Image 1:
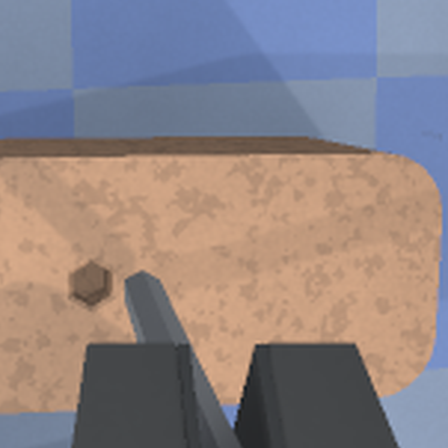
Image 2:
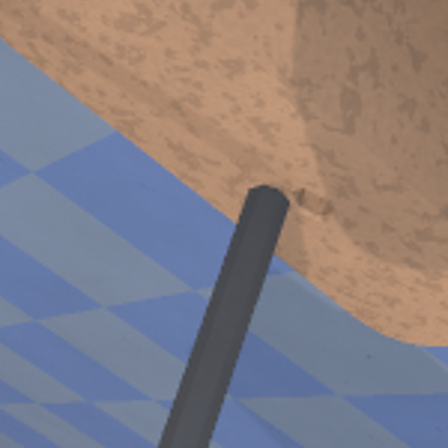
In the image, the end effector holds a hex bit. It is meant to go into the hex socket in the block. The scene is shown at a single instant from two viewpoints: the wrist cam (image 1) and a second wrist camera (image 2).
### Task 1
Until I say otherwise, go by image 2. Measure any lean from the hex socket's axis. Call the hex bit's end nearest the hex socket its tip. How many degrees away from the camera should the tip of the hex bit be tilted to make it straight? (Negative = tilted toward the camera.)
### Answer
3°
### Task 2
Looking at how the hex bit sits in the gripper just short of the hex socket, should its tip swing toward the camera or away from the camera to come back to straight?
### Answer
Its tip should swing 3° away from the camera.
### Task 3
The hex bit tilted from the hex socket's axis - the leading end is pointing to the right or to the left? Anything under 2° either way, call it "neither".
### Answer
Left
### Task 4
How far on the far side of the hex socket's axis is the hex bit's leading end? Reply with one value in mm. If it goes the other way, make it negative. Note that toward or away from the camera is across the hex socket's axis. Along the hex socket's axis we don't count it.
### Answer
-2.6
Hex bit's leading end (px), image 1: [141, 289]
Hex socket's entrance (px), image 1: [92, 285]
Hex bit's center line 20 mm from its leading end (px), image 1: [161, 339]
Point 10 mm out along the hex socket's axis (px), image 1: [108, 305]
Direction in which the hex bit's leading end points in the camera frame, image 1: [0.00, -0.16, 0.99]
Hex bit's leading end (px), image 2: [270, 193]
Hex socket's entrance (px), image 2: [311, 205]
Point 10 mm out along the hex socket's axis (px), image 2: [275, 283]
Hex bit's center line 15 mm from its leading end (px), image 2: [225, 324]
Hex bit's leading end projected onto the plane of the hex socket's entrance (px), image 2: [278, 177]
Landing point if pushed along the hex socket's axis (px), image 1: [137, 285]
